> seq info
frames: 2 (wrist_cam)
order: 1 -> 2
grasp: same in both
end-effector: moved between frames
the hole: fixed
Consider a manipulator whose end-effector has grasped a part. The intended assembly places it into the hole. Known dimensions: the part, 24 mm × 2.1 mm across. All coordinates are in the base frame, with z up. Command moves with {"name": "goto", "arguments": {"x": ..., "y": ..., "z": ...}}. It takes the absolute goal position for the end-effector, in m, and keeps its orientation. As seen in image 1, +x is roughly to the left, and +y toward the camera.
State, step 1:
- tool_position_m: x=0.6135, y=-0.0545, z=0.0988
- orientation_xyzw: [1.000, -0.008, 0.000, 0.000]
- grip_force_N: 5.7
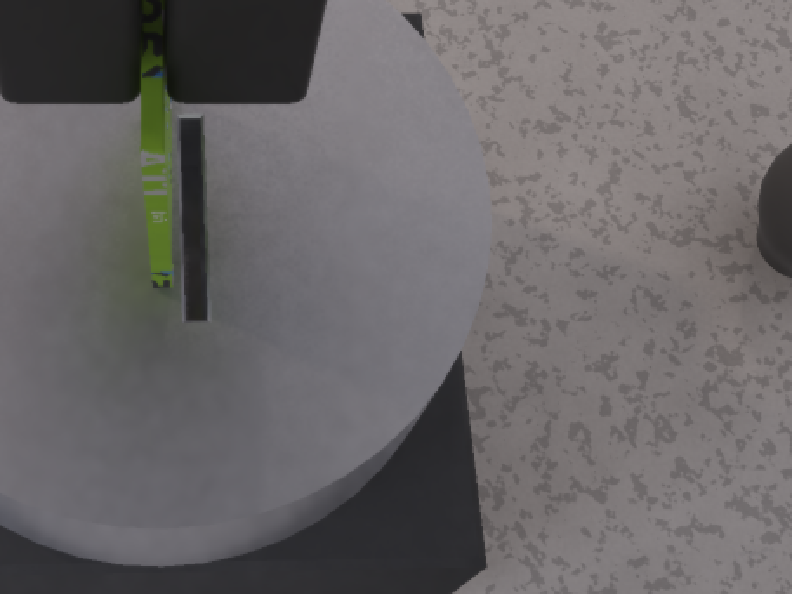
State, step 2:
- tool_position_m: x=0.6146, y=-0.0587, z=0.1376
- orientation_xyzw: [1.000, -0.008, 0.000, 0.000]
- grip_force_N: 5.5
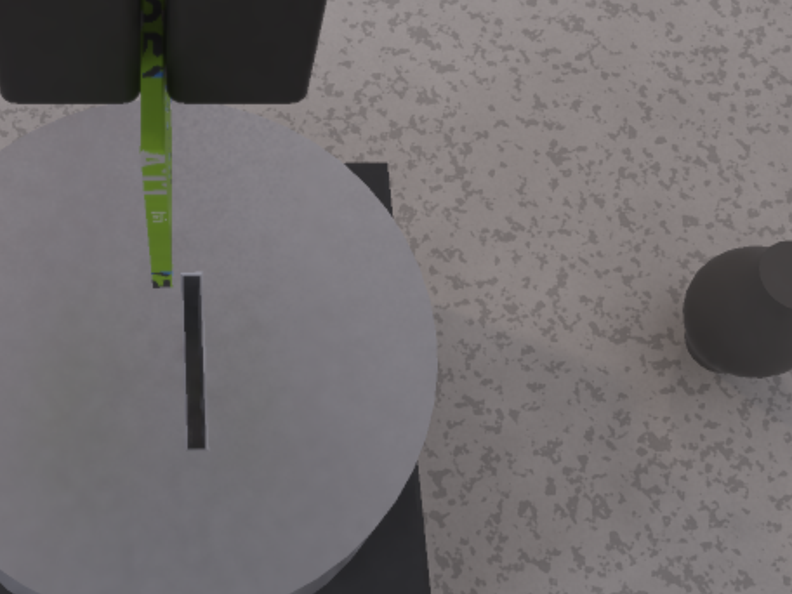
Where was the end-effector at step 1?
x=0.6135, y=-0.0545, z=0.0988

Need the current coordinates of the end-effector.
x=0.6146, y=-0.0587, z=0.1376
